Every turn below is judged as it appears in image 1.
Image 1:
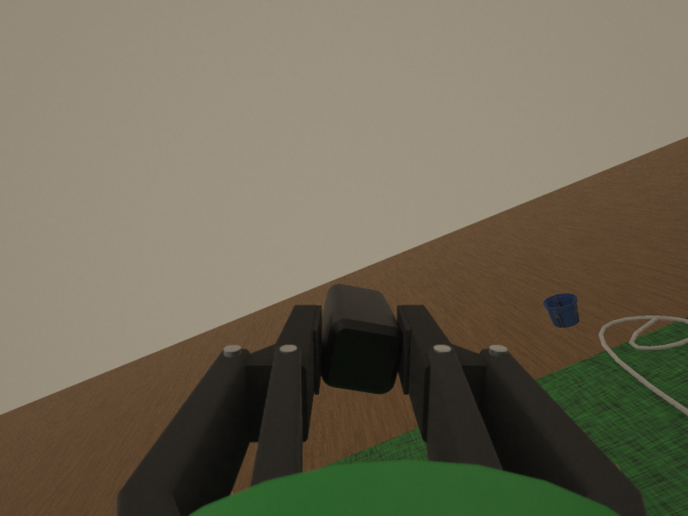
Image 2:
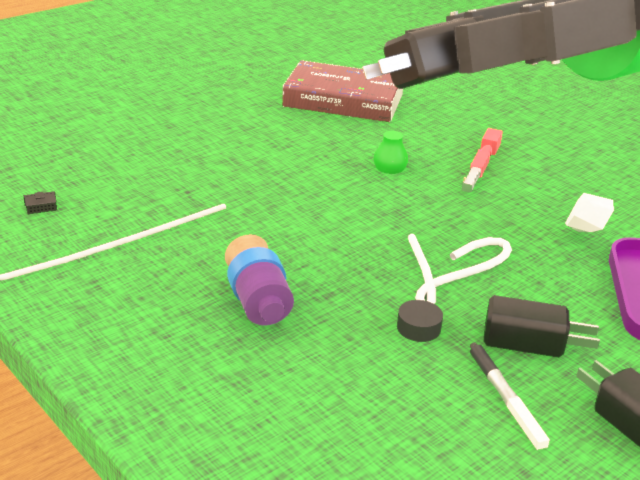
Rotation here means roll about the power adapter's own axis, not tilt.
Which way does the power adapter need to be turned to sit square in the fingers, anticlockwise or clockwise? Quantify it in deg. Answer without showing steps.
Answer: anticlockwise, 11 degrees
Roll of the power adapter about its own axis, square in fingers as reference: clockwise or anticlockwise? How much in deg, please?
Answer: clockwise, 11 degrees
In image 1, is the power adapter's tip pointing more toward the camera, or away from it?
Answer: away
